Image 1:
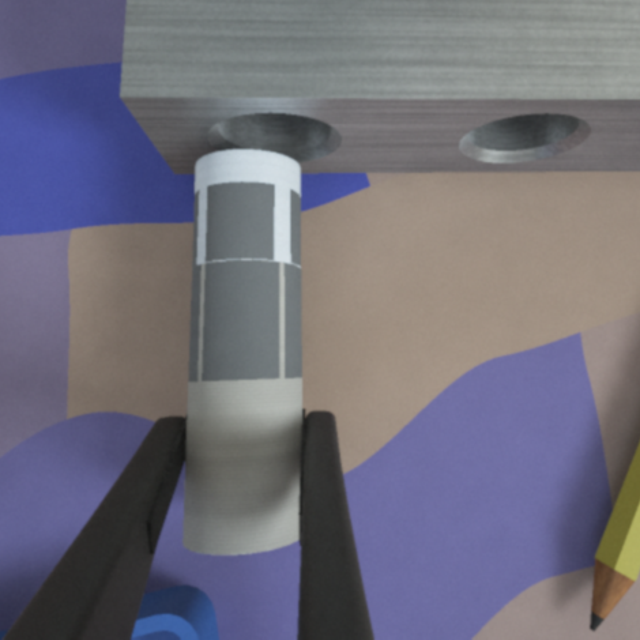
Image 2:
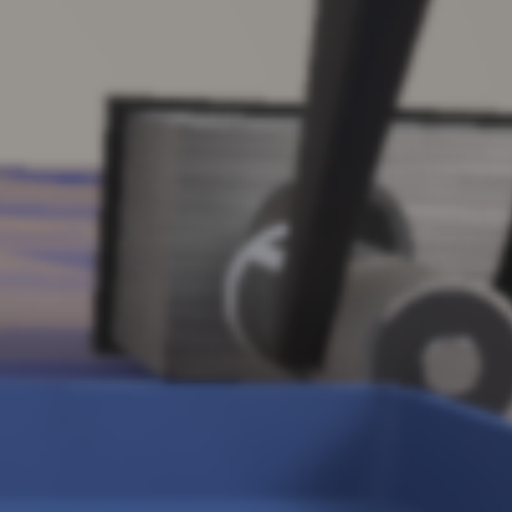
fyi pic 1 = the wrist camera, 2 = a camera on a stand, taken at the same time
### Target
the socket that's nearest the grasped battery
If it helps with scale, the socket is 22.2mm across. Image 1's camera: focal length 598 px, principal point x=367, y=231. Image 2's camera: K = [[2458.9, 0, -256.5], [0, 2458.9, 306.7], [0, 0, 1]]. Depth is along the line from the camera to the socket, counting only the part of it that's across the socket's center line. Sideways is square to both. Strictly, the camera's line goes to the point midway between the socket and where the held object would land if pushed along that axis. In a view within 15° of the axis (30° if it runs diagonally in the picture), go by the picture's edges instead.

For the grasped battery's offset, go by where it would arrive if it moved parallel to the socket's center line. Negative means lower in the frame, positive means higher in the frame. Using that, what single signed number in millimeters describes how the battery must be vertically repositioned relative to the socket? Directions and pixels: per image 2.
+7 mm

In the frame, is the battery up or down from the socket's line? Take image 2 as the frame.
It's down from the line in the frame.

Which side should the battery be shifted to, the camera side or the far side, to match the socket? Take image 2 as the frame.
The far side, 4 mm.
